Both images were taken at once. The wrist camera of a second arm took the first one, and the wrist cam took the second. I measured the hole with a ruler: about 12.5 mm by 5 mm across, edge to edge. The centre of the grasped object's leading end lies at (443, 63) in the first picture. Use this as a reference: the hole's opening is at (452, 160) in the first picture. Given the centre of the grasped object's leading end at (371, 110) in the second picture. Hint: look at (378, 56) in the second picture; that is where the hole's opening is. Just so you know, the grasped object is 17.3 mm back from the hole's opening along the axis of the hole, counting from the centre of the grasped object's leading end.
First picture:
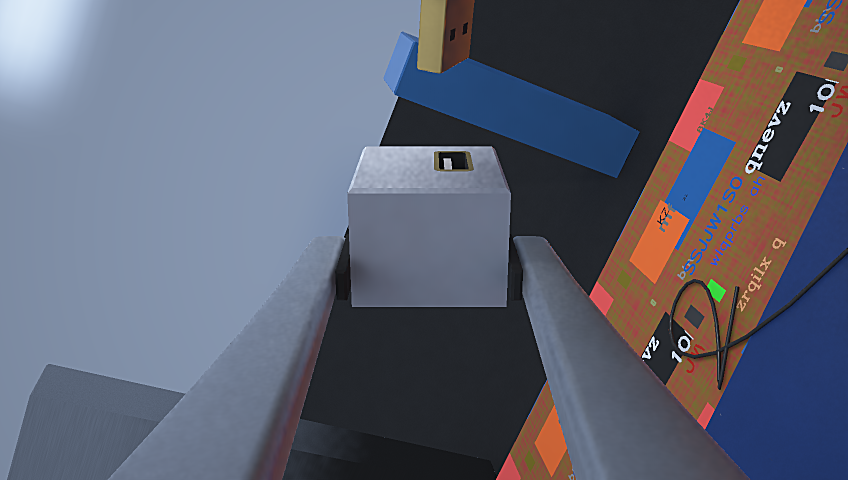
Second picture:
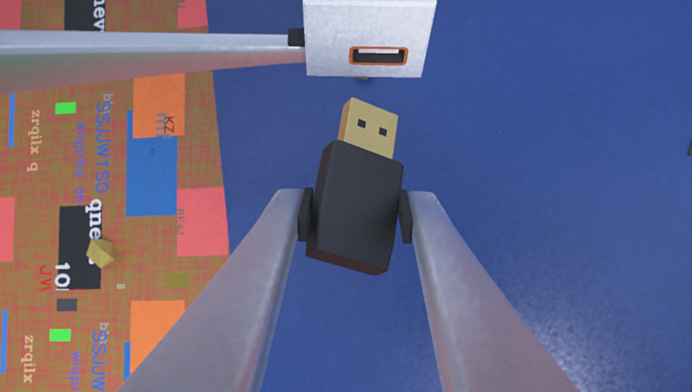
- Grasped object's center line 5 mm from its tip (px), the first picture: (446, 33)
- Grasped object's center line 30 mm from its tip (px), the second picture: (351, 233)
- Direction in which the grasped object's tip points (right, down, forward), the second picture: [0.15, -0.90, 0.41]
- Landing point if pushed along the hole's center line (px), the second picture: (369, 50)
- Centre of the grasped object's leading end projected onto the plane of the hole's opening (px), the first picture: (443, 163)
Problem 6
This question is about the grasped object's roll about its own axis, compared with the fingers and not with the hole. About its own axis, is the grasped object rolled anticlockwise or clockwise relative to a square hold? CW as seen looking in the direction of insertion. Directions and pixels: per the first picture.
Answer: Clockwise
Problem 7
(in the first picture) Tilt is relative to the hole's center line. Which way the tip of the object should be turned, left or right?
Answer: It should be turned to the right.
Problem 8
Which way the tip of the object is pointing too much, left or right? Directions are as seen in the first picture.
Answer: It points too much to the left.
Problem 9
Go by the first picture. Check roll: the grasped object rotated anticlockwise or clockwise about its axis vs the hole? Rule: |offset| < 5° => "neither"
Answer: Clockwise
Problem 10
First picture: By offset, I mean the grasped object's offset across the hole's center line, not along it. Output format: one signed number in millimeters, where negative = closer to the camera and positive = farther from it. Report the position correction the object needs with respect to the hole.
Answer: 2.2
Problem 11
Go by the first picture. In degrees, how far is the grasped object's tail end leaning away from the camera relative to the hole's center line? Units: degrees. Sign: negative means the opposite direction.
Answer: -9
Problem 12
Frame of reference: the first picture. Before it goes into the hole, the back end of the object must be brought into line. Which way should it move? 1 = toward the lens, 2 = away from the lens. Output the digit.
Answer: 2
